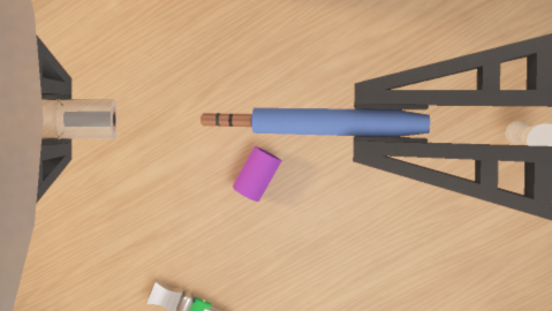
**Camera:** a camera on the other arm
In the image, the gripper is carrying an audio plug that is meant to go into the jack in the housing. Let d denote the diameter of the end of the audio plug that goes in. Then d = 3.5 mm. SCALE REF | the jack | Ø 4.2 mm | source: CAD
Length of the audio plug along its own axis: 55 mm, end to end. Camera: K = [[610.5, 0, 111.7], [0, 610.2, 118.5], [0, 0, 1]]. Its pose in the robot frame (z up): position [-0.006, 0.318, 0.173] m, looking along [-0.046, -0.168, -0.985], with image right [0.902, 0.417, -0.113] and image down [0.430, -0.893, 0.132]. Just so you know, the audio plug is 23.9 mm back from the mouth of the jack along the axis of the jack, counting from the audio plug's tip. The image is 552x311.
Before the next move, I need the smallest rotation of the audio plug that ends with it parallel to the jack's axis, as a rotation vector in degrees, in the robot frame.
[-6, 12, -1]
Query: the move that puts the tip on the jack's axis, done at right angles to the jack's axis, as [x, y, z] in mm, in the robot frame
[-0.1, 0.1, 0.1]
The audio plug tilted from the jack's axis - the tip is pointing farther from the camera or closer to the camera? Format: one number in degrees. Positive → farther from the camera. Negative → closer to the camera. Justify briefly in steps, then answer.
If it were straight, the audio plug would be seen about 88° from end-on
It's seen about 75° from end-on
Its tail end leans 88 - 75 = 13° closer to the camera, so its tip points farther from the camera
=> +13
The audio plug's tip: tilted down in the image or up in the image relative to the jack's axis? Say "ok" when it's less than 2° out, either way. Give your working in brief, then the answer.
Tip at (201, 119)
50 mm back along its center line: (407, 123)
If it were straight, that would be at (399, 119)
The difference has a component of 3.9 px down in the image
At about 4.07 px/mm, that's 3.9 / 4.07 = 1.0 mm
Its tail end leans asin(1.0 / 50) = 1° that way, so its tip points up in the image
=> ok
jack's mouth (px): (114, 119)
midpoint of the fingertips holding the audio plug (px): (354, 122)
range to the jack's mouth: 16.9 cm
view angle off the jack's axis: 80°
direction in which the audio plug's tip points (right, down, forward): [-0.92, -0.02, 0.40]
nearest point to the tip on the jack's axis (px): (201, 119)
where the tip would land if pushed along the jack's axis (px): (114, 119)
